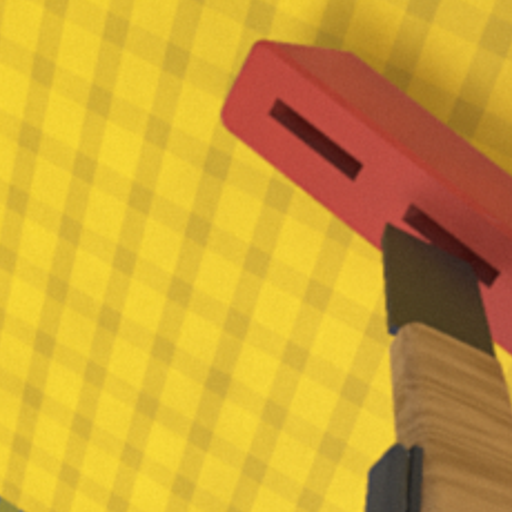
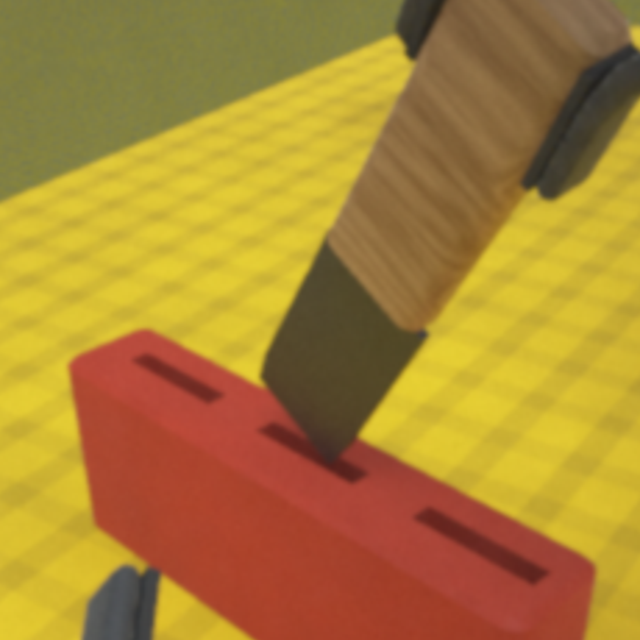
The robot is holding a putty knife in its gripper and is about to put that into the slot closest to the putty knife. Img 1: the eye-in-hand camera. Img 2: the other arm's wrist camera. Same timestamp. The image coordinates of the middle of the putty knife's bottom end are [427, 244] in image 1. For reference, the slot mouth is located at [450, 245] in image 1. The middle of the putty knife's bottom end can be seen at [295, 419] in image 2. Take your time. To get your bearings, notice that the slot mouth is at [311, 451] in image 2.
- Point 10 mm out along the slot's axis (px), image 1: [436, 251]
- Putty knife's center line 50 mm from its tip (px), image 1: [447, 365]
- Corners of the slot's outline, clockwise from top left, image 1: [411, 202], [501, 272], [489, 289], [400, 219]
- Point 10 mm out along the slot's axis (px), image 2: [310, 410]
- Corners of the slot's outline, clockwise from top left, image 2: [255, 430], [273, 420], [370, 473], [352, 484]
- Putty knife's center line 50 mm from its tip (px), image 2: [387, 267]
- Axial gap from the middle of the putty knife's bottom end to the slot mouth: 7 mm
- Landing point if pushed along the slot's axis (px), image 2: [295, 447]
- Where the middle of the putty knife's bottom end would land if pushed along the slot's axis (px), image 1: [437, 241]
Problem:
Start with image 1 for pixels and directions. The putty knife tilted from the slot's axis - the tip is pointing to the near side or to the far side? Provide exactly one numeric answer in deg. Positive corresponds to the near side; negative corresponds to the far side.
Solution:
-16
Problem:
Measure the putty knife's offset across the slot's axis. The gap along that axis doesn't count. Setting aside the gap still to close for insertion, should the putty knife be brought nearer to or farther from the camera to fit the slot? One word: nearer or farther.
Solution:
nearer
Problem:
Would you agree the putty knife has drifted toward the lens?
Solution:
No
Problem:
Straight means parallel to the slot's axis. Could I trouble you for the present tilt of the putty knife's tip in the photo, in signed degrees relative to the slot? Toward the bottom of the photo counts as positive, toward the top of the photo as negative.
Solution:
-28°
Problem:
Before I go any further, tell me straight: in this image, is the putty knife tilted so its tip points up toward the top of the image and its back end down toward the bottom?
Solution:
Yes
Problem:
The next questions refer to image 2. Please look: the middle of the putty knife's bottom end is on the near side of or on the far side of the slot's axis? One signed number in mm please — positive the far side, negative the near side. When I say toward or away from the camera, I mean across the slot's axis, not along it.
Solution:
2
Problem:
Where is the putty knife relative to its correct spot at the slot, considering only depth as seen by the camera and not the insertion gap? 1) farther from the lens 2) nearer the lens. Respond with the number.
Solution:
1
